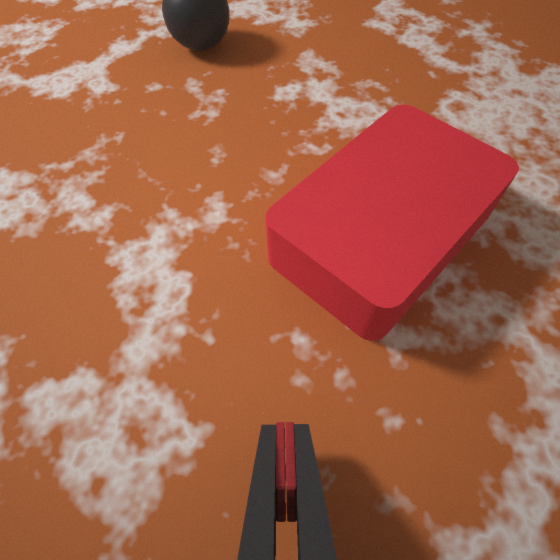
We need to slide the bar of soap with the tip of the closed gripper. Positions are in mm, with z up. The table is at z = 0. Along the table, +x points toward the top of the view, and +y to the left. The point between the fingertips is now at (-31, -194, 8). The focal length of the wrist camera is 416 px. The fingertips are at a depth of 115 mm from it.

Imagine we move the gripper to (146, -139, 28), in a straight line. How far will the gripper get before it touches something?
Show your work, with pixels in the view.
Path of the gripper's tip: (285, 436) to (162, 23)
Height above the table: 8 mm to 28 mm
Nothing is in the way.
Answer: All the way

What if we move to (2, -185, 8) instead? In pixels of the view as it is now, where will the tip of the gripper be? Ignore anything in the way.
(255, 328)

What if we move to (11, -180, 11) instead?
(241, 300)

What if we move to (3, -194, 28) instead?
(284, 294)

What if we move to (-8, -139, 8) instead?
(104, 358)
